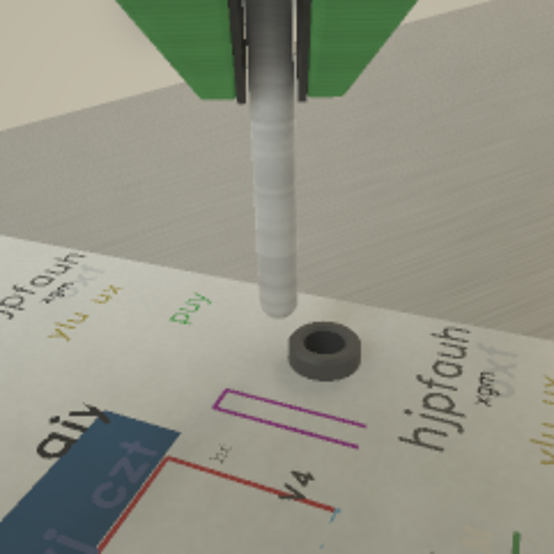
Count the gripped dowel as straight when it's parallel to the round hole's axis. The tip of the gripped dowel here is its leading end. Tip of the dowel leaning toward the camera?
No
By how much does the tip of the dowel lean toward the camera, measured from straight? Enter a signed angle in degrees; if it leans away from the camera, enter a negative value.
-2°
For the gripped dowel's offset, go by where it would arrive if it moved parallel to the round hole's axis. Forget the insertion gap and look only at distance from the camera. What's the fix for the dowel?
Move it toward the camera.
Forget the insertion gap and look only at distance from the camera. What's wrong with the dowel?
Too far from the camera.
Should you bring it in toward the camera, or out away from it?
In toward the camera
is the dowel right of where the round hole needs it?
no
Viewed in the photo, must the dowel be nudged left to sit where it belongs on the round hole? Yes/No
No
